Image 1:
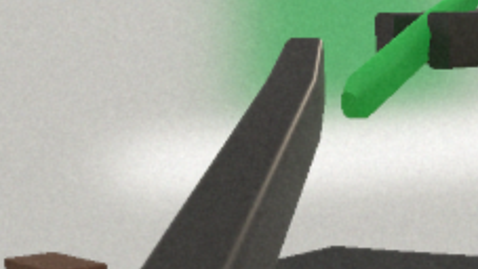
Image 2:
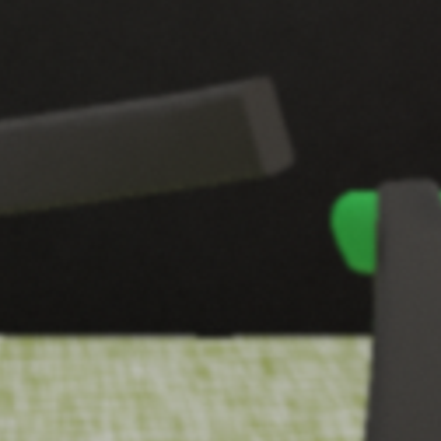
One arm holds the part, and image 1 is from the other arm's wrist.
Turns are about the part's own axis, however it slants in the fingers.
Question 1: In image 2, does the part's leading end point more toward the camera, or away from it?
Away
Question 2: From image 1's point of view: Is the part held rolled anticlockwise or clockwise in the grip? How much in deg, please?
Clockwise, 20 deg
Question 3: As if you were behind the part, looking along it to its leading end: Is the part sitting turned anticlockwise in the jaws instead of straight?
Yes
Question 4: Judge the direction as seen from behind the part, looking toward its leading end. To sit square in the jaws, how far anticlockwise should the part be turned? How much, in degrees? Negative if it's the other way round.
-20
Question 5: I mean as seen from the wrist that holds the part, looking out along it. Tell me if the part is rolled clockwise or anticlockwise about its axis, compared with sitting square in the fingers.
Anticlockwise
